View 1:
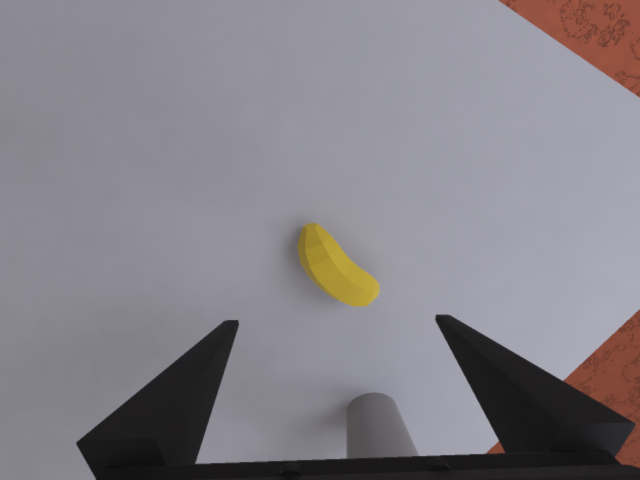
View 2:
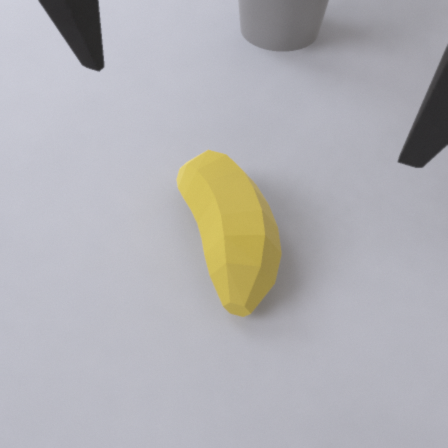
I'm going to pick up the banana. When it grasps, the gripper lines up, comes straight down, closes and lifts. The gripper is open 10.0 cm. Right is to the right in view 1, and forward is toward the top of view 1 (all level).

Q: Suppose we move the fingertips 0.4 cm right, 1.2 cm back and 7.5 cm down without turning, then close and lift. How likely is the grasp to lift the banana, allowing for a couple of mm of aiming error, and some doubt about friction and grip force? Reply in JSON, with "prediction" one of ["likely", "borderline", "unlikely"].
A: {"prediction": "likely"}

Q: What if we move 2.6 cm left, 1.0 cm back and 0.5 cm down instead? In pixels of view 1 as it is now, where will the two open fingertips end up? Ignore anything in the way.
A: (195, 332) and (380, 327)

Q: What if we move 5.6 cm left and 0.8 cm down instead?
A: (137, 313) and (325, 309)

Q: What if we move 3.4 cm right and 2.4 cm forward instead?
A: (304, 279) and (513, 274)

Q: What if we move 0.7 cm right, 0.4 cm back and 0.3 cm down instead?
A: (254, 324) and (443, 319)
